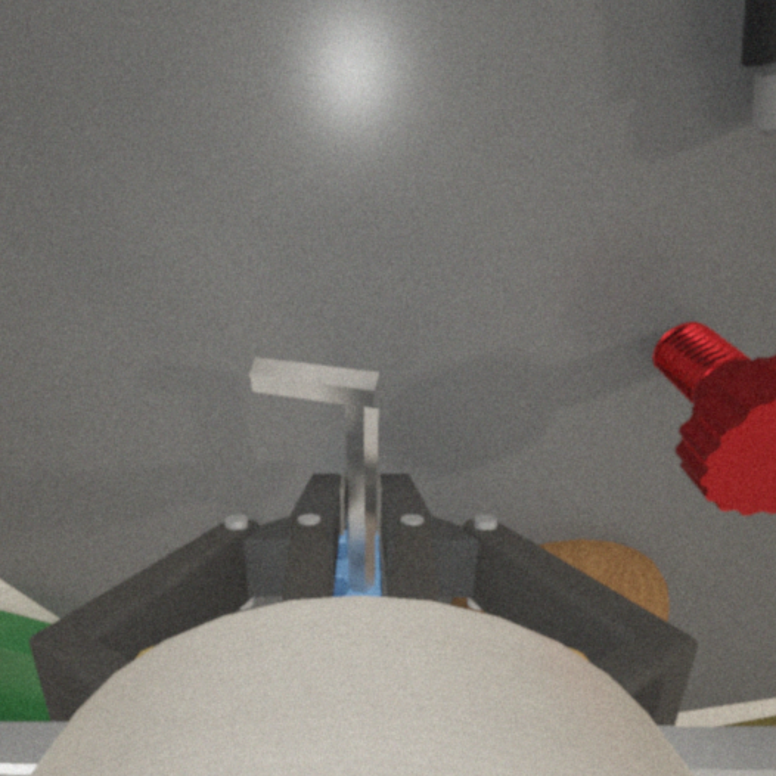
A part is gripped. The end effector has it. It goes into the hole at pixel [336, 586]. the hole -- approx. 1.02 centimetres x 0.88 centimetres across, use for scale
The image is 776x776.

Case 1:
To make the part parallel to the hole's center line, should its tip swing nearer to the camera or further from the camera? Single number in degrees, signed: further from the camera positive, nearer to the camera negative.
0
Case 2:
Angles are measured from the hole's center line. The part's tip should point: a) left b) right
b
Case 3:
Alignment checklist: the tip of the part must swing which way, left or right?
right
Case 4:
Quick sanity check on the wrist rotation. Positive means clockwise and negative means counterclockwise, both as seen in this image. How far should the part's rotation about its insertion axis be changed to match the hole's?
-16°
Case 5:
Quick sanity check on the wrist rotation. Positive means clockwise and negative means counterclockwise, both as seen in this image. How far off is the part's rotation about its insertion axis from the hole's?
16°
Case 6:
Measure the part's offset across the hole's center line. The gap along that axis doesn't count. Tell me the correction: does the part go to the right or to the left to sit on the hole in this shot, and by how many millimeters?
To the left, 8.9 millimeters
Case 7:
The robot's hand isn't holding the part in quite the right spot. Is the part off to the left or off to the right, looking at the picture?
It's off to the right.
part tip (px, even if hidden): [361, 583]
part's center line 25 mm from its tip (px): [361, 534]
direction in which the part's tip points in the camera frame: [0.02, 0.74, 0.67]
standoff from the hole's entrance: 0.3 mm
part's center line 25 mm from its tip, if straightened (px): [358, 534]
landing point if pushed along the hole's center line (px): [361, 584]
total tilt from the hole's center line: 2 degrees
